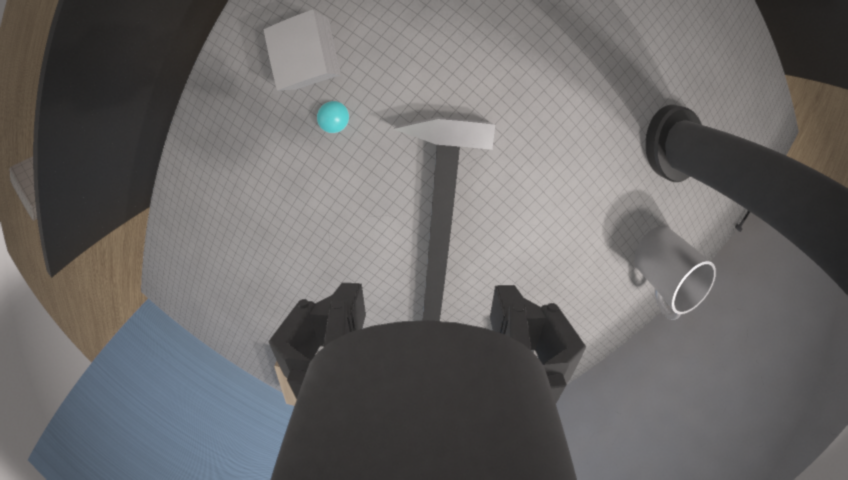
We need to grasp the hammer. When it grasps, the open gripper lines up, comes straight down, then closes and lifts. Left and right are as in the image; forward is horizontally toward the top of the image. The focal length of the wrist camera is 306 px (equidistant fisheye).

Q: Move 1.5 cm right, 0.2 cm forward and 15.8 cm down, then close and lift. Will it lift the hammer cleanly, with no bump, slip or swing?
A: No

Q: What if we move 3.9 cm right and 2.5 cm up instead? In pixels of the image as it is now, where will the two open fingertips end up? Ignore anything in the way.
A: (450, 340) and (586, 333)

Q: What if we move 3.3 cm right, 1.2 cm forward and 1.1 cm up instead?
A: (435, 294) and (570, 292)

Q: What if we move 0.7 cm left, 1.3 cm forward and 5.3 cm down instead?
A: (366, 226) and (467, 227)

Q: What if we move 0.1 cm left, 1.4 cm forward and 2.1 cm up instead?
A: (349, 303) and (503, 306)

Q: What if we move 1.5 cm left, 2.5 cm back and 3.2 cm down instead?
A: (354, 298) and (454, 301)

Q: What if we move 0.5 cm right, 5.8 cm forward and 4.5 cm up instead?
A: (326, 227) and (565, 231)

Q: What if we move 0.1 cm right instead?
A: (366, 299) and (494, 301)

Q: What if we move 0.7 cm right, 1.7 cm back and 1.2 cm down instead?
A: (383, 311) and (496, 312)
